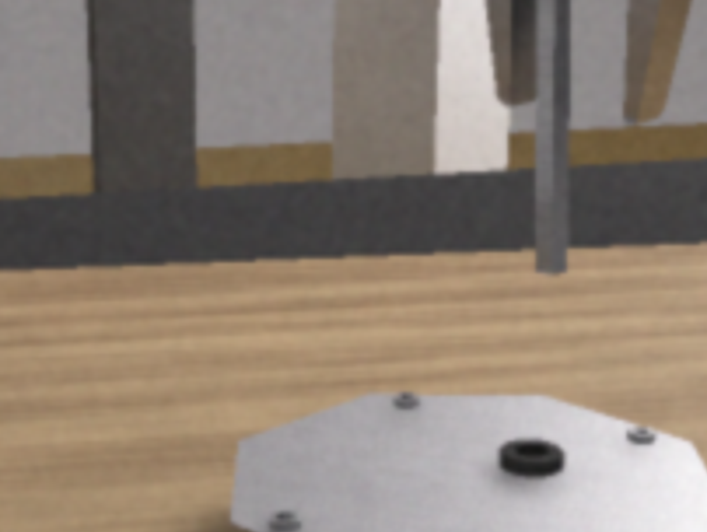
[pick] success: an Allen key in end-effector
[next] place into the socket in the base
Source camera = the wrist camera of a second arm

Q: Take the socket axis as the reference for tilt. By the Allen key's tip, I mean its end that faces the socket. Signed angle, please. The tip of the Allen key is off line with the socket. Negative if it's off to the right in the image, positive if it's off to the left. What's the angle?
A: -3°

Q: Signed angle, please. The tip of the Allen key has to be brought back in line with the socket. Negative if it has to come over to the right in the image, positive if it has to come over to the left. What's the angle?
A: 3°

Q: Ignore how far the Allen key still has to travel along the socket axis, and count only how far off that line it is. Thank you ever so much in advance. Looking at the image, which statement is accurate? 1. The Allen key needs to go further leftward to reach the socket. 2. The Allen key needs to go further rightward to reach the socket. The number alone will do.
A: 1

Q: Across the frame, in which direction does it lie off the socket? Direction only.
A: right

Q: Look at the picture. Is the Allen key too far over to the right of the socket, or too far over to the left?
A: right

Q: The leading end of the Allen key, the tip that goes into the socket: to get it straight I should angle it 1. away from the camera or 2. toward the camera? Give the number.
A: 1

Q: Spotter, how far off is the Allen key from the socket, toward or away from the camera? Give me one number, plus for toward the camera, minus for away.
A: -2.9 mm

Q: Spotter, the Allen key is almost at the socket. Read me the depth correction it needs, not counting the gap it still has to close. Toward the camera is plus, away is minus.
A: +2.9 mm
